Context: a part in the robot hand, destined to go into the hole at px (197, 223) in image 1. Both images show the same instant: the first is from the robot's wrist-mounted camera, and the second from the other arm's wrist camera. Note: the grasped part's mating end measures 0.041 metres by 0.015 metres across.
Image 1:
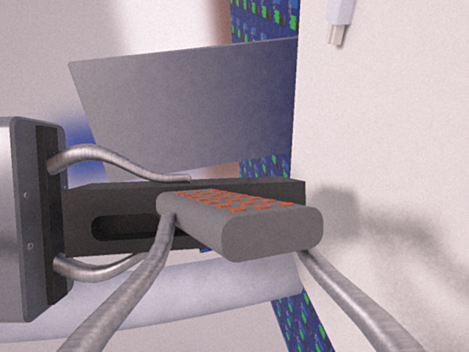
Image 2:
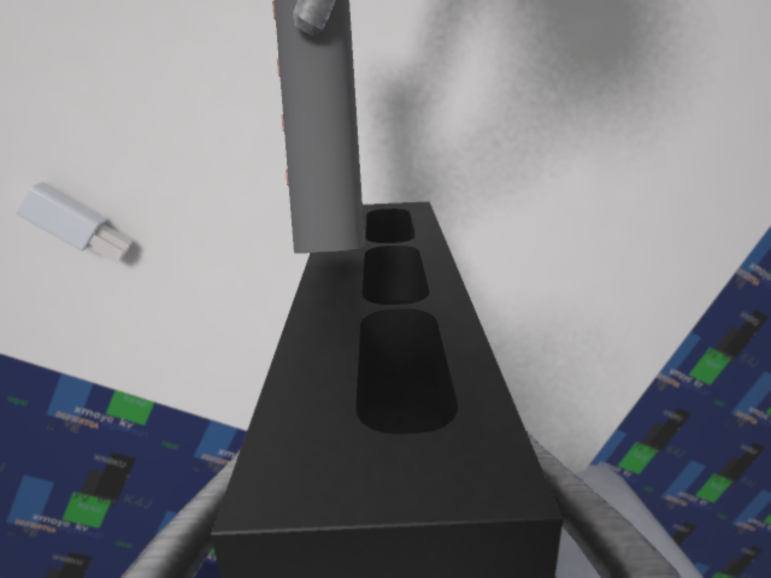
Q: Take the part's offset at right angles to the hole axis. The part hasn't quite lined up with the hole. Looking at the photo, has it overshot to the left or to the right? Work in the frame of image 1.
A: It has overshot to the left.

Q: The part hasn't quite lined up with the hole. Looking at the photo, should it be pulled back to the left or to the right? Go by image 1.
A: It should be pulled back to the right.

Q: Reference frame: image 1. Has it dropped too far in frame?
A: No

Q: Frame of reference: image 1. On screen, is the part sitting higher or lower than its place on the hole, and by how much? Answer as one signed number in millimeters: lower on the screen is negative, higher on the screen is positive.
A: +15.0 mm

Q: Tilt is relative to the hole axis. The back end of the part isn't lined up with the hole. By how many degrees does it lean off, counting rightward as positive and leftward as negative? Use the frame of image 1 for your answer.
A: +17°

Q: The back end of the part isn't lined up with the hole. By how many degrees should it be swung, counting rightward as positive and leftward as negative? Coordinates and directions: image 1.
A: -17°

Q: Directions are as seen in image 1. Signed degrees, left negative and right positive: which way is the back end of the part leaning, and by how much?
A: +17°
